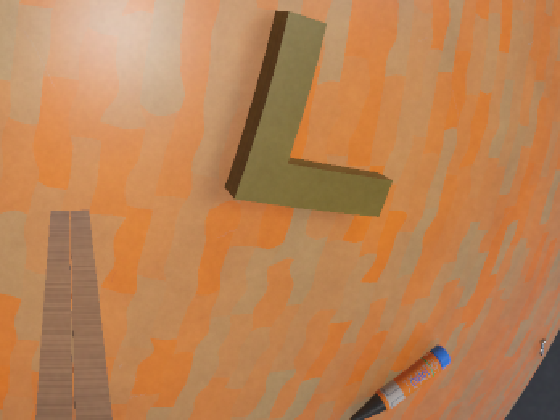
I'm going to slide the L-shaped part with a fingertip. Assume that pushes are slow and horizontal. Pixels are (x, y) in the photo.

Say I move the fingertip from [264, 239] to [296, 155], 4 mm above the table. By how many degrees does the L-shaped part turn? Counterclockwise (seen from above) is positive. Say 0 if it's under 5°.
0
